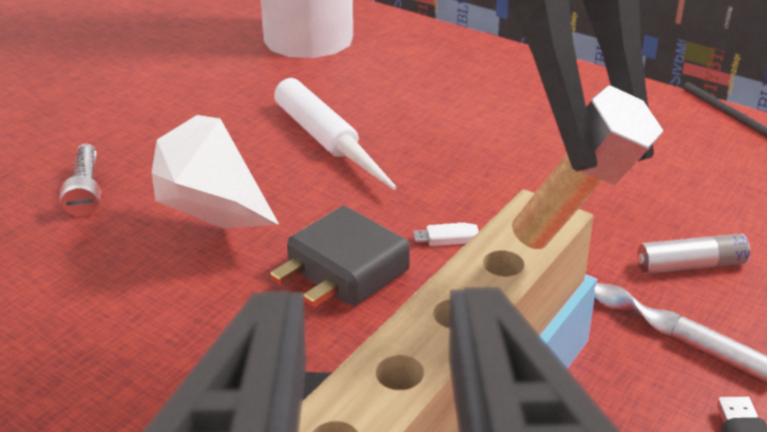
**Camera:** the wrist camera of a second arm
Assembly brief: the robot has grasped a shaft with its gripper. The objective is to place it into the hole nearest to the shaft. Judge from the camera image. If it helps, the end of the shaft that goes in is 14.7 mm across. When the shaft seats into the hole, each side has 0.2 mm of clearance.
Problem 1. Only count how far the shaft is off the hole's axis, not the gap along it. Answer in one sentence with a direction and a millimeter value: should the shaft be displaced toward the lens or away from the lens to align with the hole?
It should be displaced 2.1 mm toward the lens.

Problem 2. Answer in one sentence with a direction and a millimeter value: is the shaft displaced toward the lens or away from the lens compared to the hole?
It is displaced 2.1 mm away from the lens.

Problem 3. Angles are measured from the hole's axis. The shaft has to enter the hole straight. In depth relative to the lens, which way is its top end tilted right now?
Toward the lens

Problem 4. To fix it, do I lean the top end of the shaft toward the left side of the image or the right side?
Left side

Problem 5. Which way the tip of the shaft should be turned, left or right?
It should be turned to the right.

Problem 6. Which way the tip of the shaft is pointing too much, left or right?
It points too much to the left.

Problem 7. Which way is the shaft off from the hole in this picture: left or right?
right
